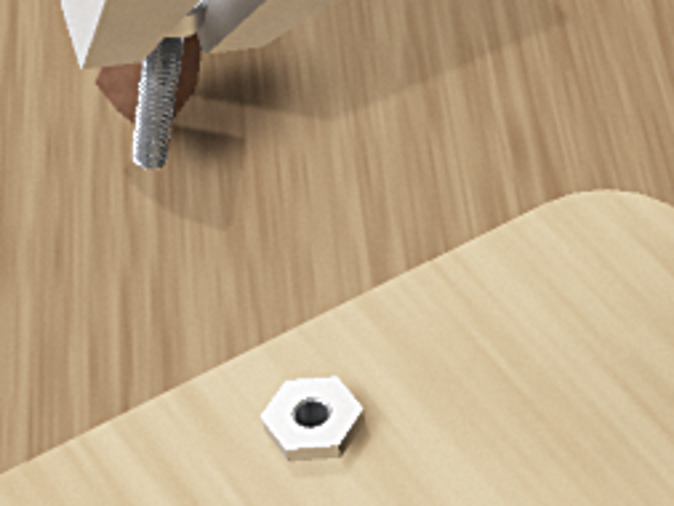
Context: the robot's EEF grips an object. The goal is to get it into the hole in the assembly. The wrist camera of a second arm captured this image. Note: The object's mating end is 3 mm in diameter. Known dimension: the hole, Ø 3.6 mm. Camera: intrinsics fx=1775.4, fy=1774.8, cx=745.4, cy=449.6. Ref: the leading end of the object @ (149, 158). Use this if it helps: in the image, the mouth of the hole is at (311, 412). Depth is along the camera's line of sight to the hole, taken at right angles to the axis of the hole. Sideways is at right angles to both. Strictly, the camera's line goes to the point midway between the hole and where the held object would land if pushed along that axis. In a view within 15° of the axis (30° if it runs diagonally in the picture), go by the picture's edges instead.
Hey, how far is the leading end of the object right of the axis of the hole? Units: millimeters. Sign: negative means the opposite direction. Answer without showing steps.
-9
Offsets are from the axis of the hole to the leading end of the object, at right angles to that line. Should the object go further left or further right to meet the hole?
right
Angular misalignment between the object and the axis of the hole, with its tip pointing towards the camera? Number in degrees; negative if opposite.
-6
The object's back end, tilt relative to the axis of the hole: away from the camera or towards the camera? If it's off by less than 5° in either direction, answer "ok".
towards
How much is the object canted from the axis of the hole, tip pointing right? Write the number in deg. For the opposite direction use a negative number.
-16
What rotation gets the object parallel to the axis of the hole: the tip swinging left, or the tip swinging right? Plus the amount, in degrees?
right, 16°
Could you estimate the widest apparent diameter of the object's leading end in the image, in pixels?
36 px
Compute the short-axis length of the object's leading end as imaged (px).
25 px
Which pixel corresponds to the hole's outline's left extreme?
(294, 416)
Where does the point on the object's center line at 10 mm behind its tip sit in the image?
(159, 75)
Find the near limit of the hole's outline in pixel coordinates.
(315, 425)
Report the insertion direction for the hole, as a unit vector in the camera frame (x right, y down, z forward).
[-0.06, 0.60, 0.80]
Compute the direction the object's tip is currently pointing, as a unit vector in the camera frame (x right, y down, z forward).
[-0.34, 0.56, 0.76]
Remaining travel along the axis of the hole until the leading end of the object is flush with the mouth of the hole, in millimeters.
37 mm
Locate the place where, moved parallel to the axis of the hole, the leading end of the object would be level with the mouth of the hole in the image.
(225, 418)
